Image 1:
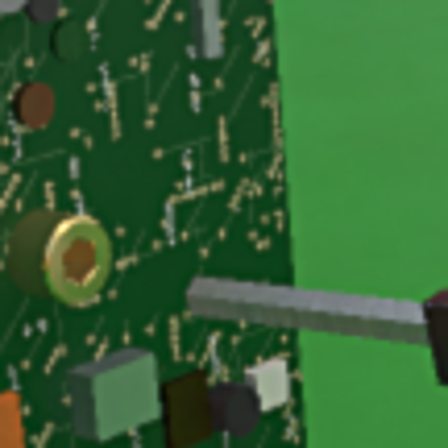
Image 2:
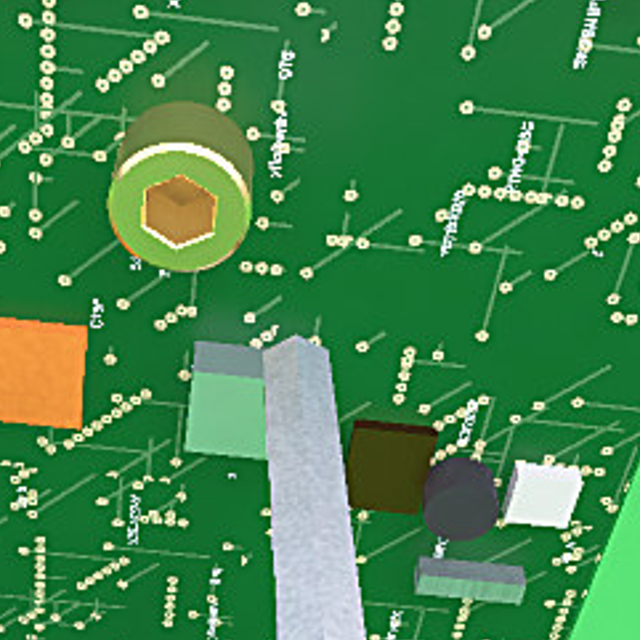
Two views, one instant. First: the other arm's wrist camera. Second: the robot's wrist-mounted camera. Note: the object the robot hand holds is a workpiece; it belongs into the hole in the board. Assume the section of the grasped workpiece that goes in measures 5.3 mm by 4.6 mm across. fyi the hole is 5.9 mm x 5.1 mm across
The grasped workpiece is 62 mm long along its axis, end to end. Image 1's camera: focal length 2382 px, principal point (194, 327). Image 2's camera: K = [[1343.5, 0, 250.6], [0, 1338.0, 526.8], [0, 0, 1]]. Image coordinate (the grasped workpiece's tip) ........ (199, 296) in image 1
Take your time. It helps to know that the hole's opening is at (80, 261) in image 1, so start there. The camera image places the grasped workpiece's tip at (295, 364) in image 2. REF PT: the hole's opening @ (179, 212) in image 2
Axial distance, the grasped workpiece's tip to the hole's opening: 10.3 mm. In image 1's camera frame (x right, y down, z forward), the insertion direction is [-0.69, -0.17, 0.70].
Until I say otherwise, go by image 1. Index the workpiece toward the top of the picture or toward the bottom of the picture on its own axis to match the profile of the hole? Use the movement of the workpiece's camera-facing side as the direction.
up
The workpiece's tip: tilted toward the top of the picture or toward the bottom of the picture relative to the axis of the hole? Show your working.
Tip at (199, 296)
30 mm back along its center line: (390, 320)
If it were straight, that would be at (385, 339)
The difference has a component of 20.0 px toward the top of the picture
At about 8.92 px/mm, that's 20.0 / 8.92 = 2.2 mm
Its rear end leans asin(2.2 / 30) = 4° that way, so its tip points toward the bottom of the picture
So: down
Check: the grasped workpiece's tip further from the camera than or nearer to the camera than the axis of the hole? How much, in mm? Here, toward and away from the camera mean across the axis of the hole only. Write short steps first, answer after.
Image 1: tip at (199, 296), hole at (80, 261)
Image 2: tip at (295, 364), hole at (179, 212)
Let g be the gap along the axis, d the offset away from image 1's camera, and s the offset downward in image 1
s ≈ 0.9 mm
In image 1 it looks 14.9 mm out along the axis: 0.68 g + 0.74 d = 14.9
In image 2 it looks 9.7 mm across the axis (right is positive): 0.92 d - 0.38 s = 9.7
Solving: g = 10.0 mm, d = 10.9 mm
So: further, 10.9 mm
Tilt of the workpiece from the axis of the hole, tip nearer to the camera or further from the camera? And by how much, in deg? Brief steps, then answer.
Tip at (199, 296)
30 mm back along its center line: (390, 320)
If it were straight, that would be at (385, 339)
The difference has a component of 1.7 px further from the camera
At about 5.75 px/mm, that's 1.7 / 5.75 = 0.3 mm
Its rear end leans asin(0.3 / 30) = 1° that way, so its tip points nearer to the camera
So: nearer, 1 deg
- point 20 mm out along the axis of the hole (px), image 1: (195, 287)
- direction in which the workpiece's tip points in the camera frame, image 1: [-0.71, -0.10, 0.69]
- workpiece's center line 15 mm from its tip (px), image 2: (306, 489)
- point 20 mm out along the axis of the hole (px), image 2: (158, 366)
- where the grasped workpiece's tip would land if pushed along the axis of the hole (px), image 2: (295, 289)
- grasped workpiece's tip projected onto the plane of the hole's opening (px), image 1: (141, 283)
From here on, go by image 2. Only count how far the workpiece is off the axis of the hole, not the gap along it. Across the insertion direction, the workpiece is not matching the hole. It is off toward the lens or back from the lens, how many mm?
Back from the lens, 5.9 mm.
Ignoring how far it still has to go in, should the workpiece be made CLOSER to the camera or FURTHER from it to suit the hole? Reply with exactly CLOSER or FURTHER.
CLOSER
